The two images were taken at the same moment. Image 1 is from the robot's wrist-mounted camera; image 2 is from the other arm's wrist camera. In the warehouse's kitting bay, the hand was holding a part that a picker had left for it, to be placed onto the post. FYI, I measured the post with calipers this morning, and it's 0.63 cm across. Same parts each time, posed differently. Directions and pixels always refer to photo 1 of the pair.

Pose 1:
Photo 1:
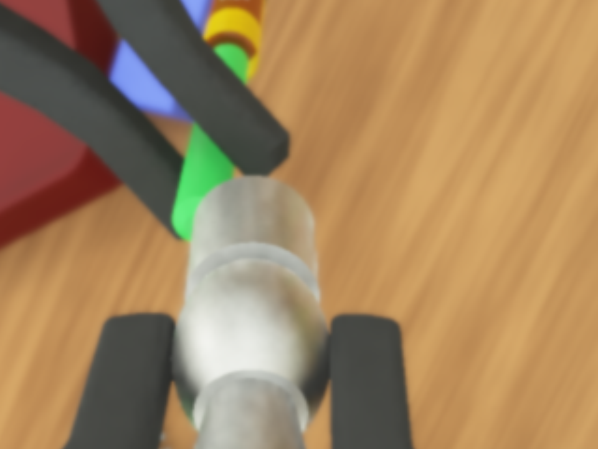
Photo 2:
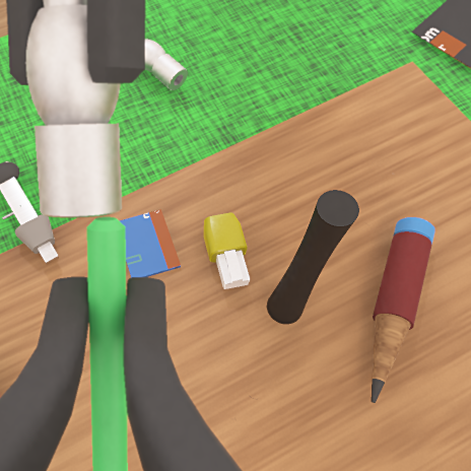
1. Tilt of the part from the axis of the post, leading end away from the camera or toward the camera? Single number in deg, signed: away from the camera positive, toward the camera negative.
0
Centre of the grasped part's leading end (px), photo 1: (253,228)
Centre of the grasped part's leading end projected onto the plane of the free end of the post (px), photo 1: (253,226)

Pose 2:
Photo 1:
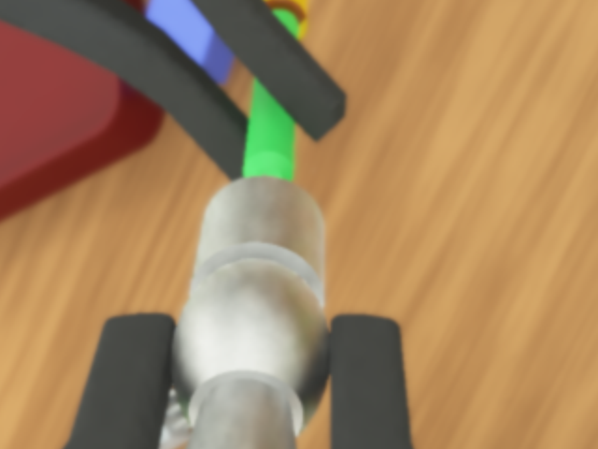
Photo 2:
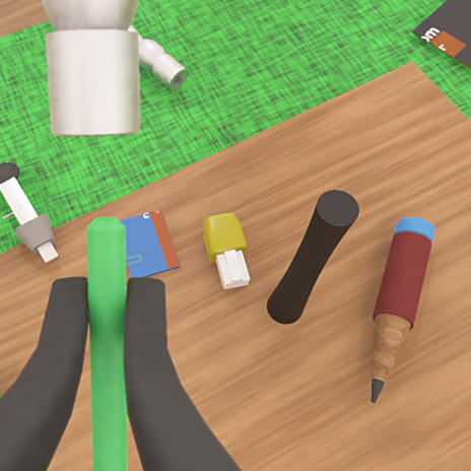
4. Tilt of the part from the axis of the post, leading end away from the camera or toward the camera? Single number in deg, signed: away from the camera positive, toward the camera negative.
2
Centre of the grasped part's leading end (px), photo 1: (263,227)
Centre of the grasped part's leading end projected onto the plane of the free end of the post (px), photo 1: (268,167)

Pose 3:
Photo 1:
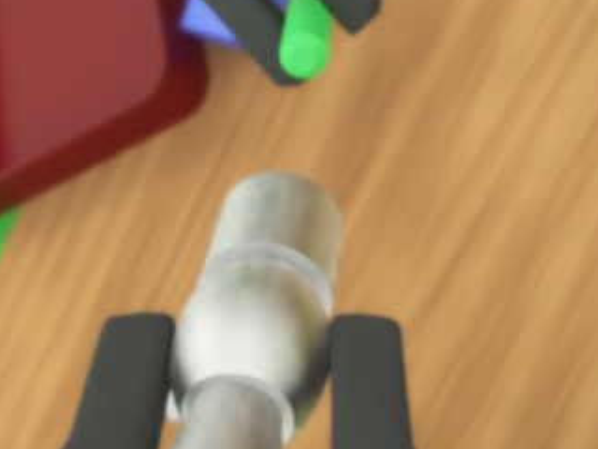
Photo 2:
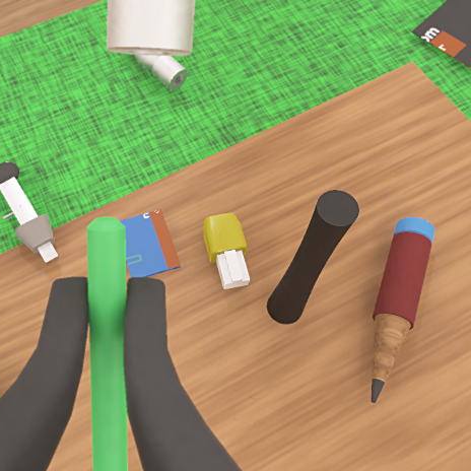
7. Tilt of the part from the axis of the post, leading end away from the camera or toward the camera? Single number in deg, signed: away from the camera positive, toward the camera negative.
-1
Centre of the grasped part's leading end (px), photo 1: (281,223)
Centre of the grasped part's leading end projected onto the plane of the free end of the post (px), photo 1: (296,121)

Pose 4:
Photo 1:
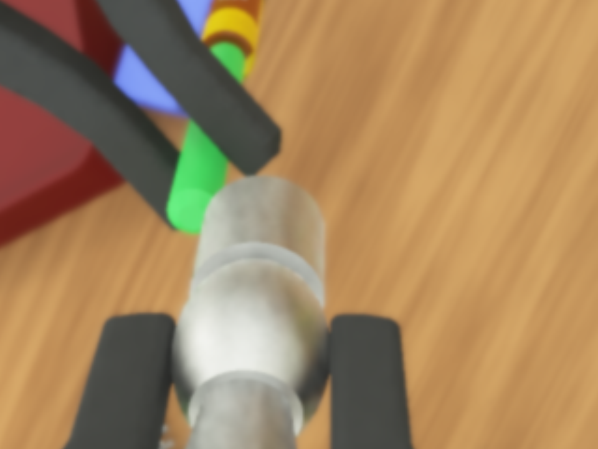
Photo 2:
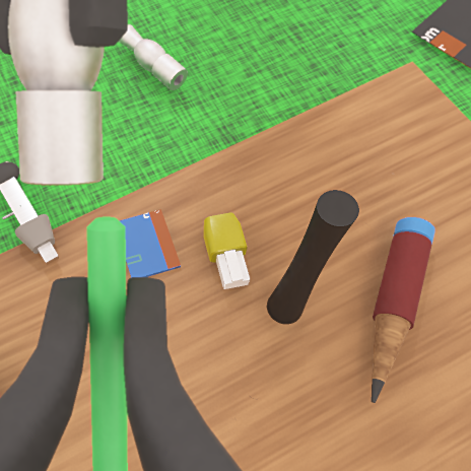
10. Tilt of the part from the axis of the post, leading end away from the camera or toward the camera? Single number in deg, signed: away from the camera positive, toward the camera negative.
0
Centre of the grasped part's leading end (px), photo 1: (263,227)
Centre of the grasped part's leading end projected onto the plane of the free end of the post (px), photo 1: (266,203)
